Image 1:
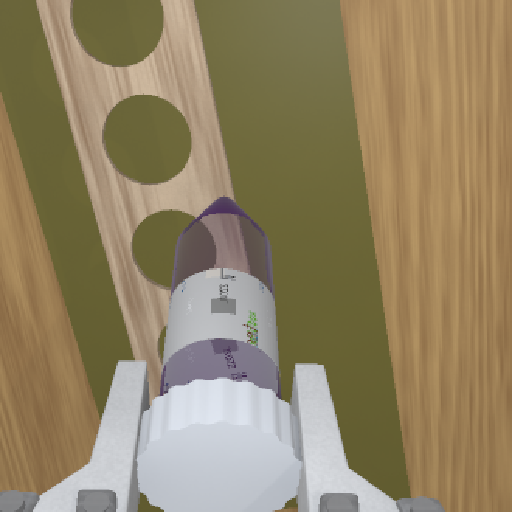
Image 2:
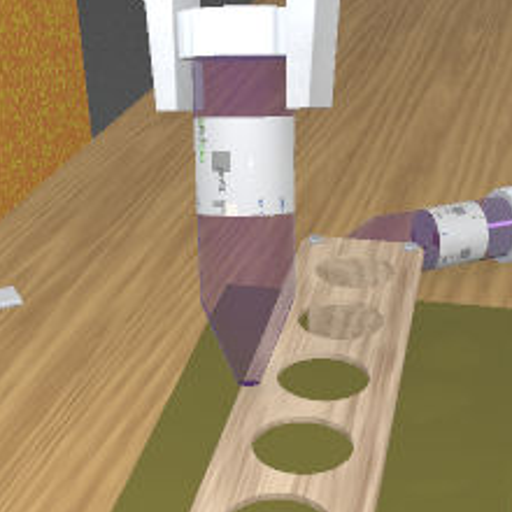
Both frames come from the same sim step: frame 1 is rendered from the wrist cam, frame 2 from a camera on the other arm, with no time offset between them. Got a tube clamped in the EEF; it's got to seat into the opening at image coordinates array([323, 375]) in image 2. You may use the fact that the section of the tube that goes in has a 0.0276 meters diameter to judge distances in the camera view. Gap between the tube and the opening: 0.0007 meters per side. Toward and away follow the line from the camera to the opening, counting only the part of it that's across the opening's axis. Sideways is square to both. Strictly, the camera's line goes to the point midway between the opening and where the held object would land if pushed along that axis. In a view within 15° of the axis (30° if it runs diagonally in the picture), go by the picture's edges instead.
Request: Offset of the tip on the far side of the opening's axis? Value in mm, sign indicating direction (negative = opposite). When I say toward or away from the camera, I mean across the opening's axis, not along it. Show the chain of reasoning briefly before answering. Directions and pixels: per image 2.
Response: Image 2: tip at (248, 383), opening at (323, 375)
Image 1: tip at (224, 205), opening at (173, 251)
Let g be the gap along the axis, d the offset away from image 2's camera, and s the offset to the right in image 2
s ≈ -22.9 mm
In image 2 it looks -2.8 mm out along the axis: 0.86 g + 0.51 d + 0.02 s = -2.8
In image 1 it looks 6.4 mm across the axis (right is positive): 0.79 d - 0.62 s = 6.4
Solving: g = 3.1 mm, d = -9.9 mm
=> -9.9

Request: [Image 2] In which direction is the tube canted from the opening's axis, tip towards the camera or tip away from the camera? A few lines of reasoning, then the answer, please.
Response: If it were straight, the tube would be seen about 59° from end-on
It's seen about 76° from end-on
Its back end leans 76 - 59 = 17° away from the camera, so its tip points towards the camera
=> towards

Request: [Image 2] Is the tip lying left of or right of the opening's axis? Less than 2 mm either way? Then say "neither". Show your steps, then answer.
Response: Tip at (248, 383), opening at (323, 375)
Gap along the axis ≈ 3.1 mm
Pushed straight in, it lands at (248, 392)
Its miss has a component of 74.3 px left
Scale that way ≈ 3.25 px/mm
Offset = 74.3 / 3.25 = 22.9 mm
=> left
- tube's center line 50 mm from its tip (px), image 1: (222, 310)
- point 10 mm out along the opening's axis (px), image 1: (166, 262)
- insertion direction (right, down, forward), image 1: [0.13, -0.35, 0.93]
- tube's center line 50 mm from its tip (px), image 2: (245, 210)
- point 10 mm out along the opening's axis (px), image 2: (324, 347)
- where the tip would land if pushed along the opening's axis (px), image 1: (225, 202)

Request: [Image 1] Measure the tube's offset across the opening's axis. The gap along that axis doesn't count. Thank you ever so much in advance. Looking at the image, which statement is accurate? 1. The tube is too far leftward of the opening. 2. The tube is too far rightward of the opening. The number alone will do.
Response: 2

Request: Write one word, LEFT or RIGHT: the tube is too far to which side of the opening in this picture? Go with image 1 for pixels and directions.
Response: RIGHT
